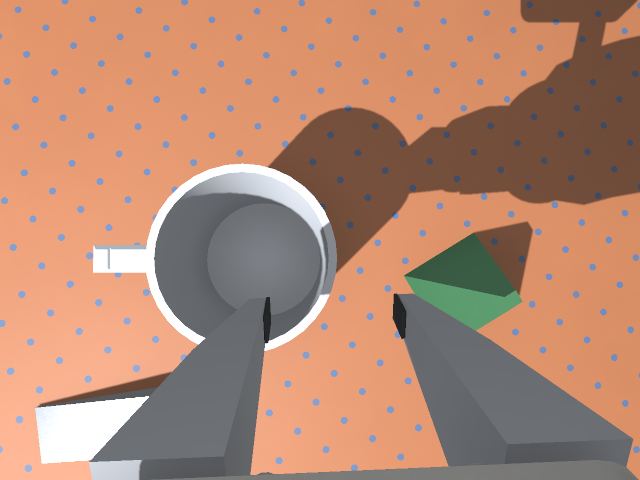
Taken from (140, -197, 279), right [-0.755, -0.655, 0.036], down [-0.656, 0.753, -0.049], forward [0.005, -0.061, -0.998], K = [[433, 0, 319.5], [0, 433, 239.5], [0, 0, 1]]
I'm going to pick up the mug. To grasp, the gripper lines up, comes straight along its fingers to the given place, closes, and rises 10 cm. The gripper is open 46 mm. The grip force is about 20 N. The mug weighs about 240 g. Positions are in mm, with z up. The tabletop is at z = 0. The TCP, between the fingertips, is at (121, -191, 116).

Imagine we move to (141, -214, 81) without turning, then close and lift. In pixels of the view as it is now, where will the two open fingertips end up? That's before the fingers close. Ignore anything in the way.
(277, 232) and (377, 230)

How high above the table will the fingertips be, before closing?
81 mm

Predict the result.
It's held firmly, and lifts cleanly.
